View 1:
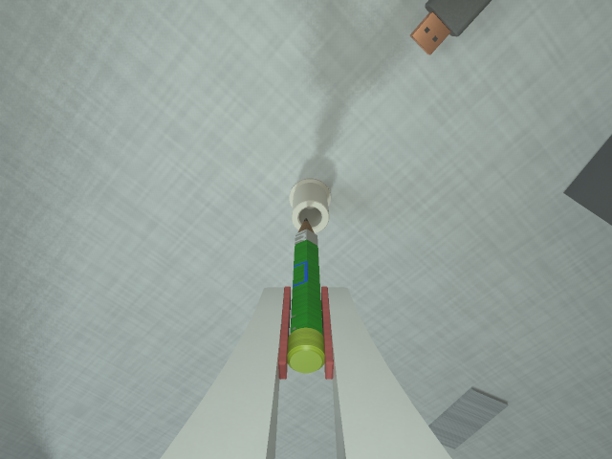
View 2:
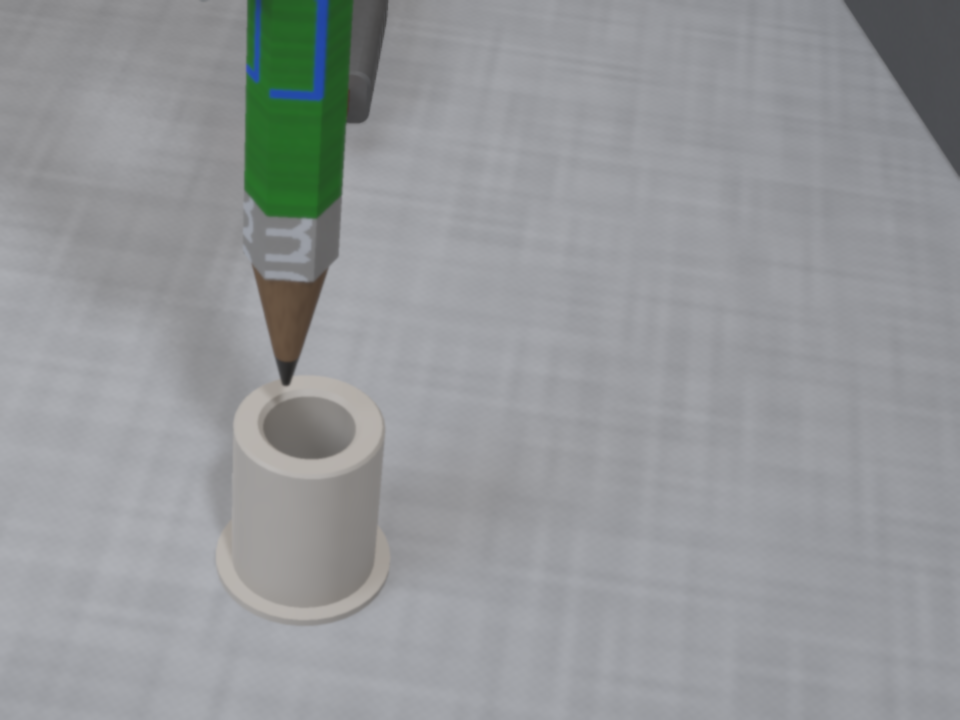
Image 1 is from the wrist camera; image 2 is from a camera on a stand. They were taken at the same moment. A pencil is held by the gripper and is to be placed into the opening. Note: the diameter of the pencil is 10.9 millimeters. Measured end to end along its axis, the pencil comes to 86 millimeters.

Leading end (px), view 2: (286, 383)
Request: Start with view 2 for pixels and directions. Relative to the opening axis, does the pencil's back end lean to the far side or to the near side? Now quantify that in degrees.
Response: 0.0°
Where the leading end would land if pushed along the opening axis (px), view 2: (284, 419)
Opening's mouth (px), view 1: (310, 217)
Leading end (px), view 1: (305, 219)
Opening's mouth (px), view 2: (309, 423)
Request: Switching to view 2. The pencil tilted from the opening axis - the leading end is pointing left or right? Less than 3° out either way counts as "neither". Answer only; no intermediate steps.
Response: neither
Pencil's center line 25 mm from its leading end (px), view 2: (292, 216)
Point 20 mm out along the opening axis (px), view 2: (316, 296)
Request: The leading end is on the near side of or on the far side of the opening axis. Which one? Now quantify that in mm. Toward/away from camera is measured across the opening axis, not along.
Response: 0.6 mm to the far side
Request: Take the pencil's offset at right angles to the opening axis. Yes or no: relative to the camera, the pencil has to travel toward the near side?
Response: Yes
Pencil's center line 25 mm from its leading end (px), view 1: (305, 246)
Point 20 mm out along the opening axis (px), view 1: (310, 238)
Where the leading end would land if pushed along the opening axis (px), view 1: (305, 213)
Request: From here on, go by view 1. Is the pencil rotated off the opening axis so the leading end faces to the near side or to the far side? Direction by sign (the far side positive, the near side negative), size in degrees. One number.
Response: 0.0
